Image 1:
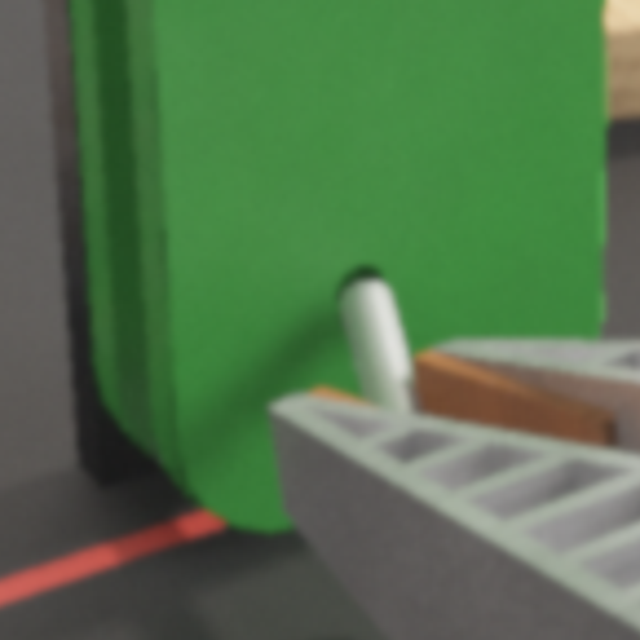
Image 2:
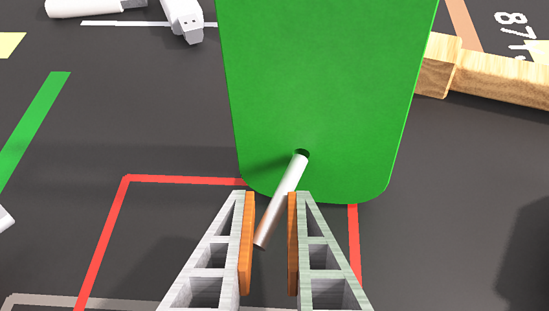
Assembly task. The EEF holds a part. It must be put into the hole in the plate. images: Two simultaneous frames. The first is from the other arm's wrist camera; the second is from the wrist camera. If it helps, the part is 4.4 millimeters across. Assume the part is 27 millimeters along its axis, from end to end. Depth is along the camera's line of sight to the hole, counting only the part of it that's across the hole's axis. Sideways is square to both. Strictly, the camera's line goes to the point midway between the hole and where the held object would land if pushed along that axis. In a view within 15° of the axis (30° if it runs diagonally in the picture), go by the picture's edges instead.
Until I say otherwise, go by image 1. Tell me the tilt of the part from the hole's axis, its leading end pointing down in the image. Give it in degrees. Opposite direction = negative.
-22

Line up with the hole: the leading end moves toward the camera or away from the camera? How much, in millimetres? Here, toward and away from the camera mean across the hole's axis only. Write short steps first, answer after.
Image 1: leading end at (365, 301), hole at (360, 289)
Image 2: leading end at (300, 158), hole at (301, 154)
Let g be the gap along the axis, d the offset away from image 1's camera, and s the offset downward in image 1
s ≈ 0.5 mm
In image 1 it looks 1.0 mm out along the axis: 0.63 g + 0.77 d = 1.0
In image 2 it looks 0.0 mm across the axis (right is positive): 0.69 d - 0.72 s = 0.0
Solving: g = 0.9 mm, d = 0.5 mm
Answer: Toward, 0.5 mm

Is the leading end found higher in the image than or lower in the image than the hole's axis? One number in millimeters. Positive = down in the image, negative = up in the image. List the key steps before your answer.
Leading end at (365, 301), hole at (360, 289)
Gap along the axis ≈ 1.0 mm
Pushed straight in, it lands at (359, 296)
Its miss has a component of 5.7 px down in the image
Scale that way ≈ 11.67 px/mm
Offset = 5.7 / 11.67 = 0.5 mm
Answer: 0.5
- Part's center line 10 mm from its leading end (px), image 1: (386, 378)
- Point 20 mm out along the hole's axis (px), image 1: (478, 391)
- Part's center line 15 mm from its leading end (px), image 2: (277, 205)
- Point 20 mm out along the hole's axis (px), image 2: (294, 216)
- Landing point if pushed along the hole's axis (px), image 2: (301, 155)

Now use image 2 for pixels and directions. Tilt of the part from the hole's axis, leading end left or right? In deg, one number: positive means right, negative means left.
18

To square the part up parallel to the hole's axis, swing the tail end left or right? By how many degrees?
Right, 18°

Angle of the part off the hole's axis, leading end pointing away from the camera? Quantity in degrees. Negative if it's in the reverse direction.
-13

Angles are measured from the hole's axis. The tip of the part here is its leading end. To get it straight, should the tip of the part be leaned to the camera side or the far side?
Lean it 13° to the far side.
